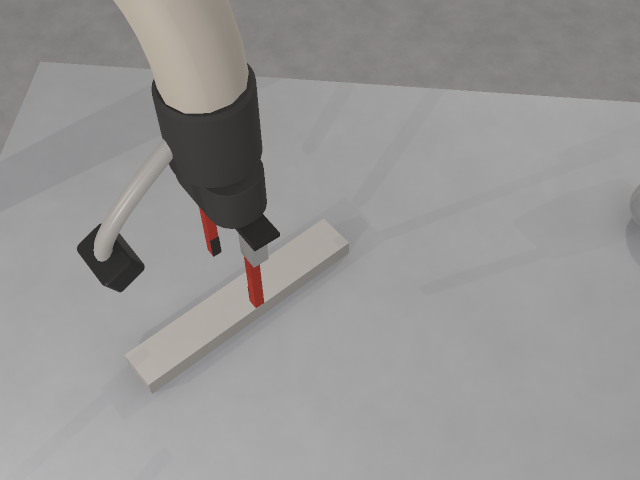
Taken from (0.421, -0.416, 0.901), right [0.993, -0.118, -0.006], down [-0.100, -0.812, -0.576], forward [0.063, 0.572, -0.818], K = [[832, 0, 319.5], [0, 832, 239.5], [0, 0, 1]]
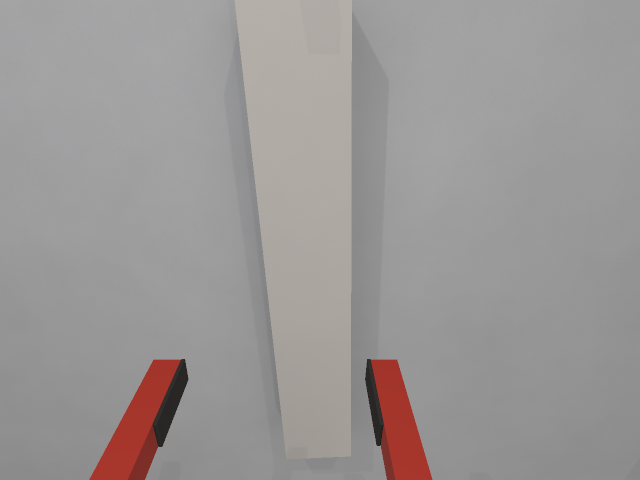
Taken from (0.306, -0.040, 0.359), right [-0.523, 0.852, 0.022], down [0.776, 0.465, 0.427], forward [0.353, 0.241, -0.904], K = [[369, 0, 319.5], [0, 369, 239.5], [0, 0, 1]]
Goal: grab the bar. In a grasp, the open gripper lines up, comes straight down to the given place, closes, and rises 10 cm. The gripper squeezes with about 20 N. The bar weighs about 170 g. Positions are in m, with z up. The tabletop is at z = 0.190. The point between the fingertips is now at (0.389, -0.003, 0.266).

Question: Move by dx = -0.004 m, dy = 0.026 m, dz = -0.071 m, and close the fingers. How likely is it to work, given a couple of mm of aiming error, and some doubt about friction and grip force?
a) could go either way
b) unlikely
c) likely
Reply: b

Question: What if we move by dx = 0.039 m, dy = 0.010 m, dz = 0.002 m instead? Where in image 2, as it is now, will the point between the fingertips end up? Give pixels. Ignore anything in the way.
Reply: (248, 452)

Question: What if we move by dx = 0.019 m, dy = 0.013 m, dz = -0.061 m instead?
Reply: (292, 314)

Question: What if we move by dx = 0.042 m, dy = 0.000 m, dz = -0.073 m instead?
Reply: (251, 320)

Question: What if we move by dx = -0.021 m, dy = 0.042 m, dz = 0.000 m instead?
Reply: (416, 374)

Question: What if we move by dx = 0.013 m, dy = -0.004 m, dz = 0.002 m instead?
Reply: (246, 393)

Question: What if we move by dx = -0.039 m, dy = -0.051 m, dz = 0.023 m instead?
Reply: (140, 234)

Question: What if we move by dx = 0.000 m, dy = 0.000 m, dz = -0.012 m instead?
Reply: (279, 344)
